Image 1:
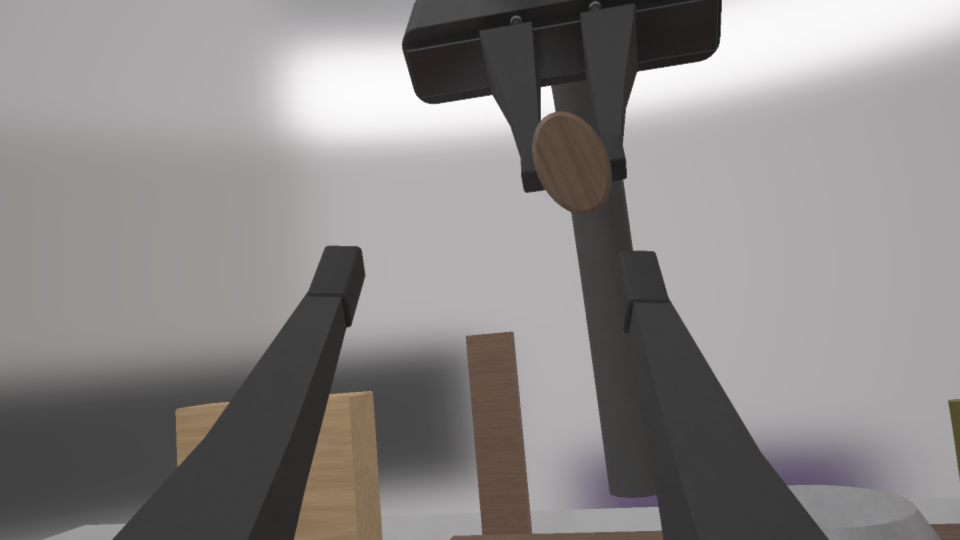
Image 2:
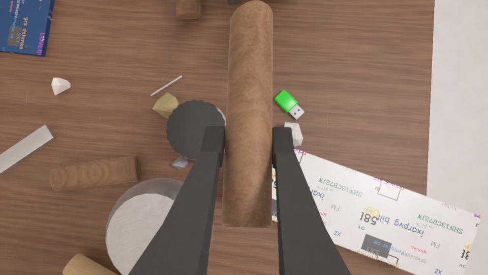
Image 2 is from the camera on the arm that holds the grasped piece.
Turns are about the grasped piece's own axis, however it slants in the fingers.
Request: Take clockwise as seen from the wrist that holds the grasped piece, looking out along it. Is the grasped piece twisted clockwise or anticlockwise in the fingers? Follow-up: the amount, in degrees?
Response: 17° clockwise

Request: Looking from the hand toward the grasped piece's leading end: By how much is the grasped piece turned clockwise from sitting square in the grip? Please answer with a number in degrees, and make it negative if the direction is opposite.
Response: 17

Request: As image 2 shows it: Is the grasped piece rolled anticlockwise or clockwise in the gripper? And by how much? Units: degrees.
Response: 17° clockwise
